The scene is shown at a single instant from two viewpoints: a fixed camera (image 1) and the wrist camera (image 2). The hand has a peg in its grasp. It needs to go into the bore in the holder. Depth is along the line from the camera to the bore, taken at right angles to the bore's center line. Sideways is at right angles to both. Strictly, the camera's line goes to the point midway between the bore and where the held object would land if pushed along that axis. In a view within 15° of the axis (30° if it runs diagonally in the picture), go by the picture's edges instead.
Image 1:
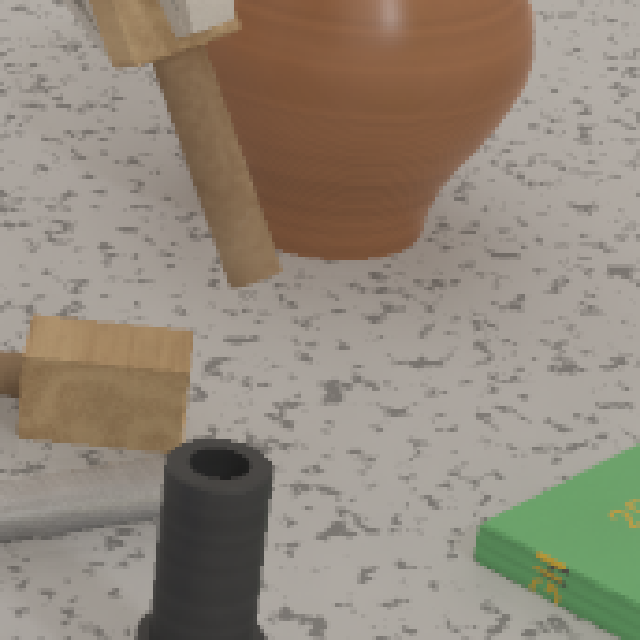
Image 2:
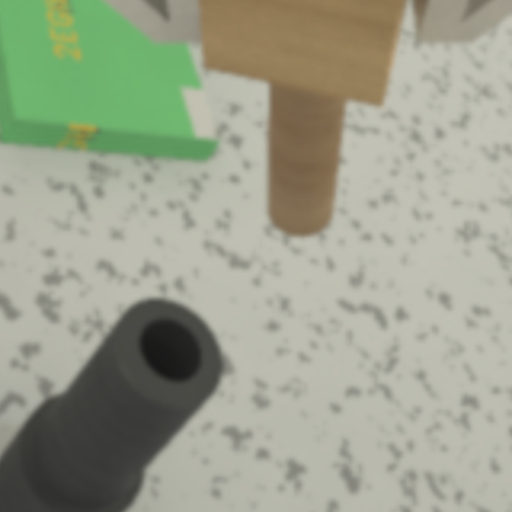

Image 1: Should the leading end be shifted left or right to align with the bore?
left
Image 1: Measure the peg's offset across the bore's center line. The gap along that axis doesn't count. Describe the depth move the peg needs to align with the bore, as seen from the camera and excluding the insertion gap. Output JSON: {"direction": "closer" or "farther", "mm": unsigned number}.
{"direction": "farther", "mm": 1.0}
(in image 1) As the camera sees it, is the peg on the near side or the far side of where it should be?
the near side
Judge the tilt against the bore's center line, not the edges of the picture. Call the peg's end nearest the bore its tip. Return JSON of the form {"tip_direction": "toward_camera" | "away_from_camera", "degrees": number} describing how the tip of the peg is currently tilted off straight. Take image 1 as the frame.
{"tip_direction": "toward_camera", "degrees": 18}
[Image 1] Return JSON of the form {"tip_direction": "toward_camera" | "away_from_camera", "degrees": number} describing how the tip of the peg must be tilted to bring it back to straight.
{"tip_direction": "away_from_camera", "degrees": 18}
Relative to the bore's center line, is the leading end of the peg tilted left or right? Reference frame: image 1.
right
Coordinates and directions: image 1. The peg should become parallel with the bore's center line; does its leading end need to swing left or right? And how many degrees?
left, 25 degrees
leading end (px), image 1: [256, 279]
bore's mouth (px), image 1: [219, 463]
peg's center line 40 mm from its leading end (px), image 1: [166, 21]
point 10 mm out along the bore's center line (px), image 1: [225, 405]
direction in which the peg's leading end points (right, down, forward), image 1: [0.33, 0.94, 0.07]
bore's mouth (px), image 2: [171, 349]
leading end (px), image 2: [300, 206]
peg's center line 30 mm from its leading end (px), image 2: [310, 57]
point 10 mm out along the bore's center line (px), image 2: [203, 309]
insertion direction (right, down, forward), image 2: [-0.47, 0.70, 0.54]
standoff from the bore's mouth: 31.8 mm
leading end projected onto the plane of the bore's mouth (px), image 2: [186, 343]
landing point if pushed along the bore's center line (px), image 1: [235, 468]
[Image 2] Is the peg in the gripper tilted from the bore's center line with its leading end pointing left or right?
right
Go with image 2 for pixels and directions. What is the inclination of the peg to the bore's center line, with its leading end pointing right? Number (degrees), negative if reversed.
17
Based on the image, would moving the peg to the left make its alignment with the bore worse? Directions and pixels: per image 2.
No
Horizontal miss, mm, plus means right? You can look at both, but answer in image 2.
1.1 mm
